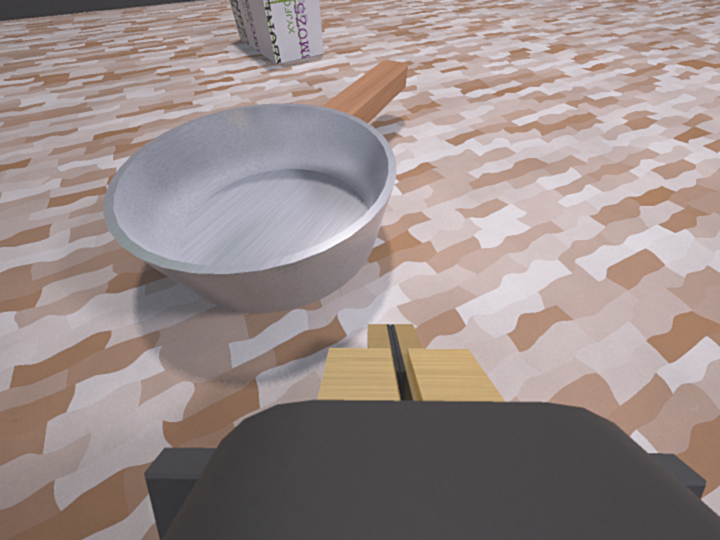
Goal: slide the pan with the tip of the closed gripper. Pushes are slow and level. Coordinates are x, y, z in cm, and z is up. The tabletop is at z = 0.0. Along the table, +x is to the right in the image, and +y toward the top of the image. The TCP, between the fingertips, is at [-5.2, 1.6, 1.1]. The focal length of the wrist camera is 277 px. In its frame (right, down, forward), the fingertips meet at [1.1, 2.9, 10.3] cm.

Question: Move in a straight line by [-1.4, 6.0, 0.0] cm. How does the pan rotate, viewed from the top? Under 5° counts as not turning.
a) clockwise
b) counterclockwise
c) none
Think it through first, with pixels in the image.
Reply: The push goes from [389, 347] to [353, 231].
In the image, it goes mostly up.
The center of mass is at [283, 198]. Projected to the push's height, it's at [284, 202].
The push's line passes right of the center of mass.
Pushing up, right of the center of mass, turns it counterclockwise.
Answer: b
